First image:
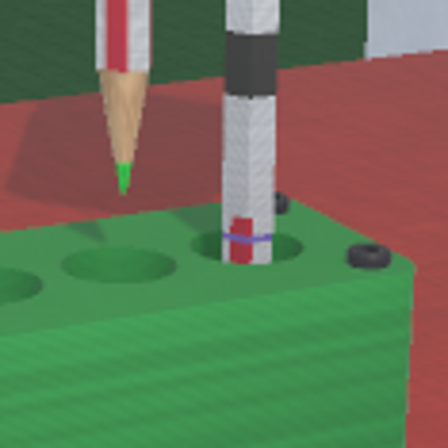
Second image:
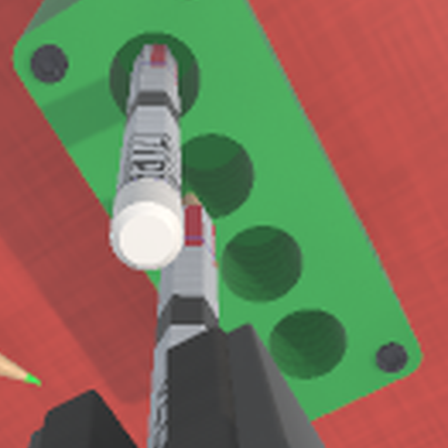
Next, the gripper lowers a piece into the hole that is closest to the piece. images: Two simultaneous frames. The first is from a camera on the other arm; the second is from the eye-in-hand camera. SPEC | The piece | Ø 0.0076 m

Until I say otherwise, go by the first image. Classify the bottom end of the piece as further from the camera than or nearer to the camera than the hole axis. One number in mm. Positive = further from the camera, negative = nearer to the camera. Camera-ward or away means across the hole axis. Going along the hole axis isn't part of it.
4
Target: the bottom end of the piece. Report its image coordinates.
(123, 191)
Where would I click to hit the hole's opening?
(118, 265)
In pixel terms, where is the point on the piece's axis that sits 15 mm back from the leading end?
(123, 72)
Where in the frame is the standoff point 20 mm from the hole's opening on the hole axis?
(118, 107)
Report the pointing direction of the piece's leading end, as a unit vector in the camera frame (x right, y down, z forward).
[-0.03, 0.90, 0.44]
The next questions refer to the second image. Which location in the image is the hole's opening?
(210, 177)
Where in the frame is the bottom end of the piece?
(190, 191)
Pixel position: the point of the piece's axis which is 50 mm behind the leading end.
(187, 330)
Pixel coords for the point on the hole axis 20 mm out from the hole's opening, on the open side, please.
(215, 219)
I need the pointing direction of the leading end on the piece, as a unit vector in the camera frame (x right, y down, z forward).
[0.01, -0.52, 0.85]
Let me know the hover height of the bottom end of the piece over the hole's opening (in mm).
8 mm
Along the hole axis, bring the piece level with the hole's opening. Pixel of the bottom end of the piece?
(189, 174)
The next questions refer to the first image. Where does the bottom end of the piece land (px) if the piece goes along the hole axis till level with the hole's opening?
(123, 256)
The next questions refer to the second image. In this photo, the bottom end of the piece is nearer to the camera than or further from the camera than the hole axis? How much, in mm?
Nearer, 1 mm
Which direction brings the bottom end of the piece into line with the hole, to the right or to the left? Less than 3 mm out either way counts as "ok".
Right
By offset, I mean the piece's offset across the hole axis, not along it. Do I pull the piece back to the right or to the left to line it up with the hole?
right
